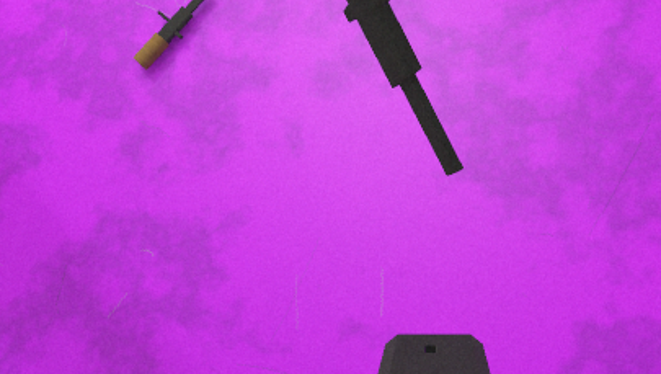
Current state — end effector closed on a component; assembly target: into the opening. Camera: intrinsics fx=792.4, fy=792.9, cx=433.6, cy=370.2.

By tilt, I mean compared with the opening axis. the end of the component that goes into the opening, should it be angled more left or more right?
left

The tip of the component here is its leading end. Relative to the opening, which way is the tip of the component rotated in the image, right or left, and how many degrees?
Right, 28 degrees

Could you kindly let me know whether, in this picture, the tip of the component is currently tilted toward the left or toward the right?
The tip is tilted toward the right.

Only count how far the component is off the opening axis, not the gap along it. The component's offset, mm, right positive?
3.8 mm
